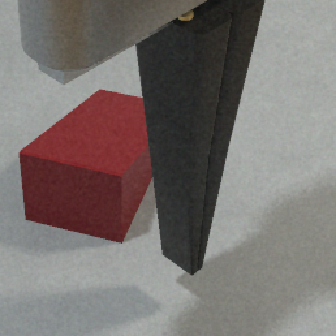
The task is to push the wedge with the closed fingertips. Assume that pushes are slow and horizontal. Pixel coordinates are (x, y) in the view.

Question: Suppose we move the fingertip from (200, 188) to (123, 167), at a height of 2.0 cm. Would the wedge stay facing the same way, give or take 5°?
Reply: No.
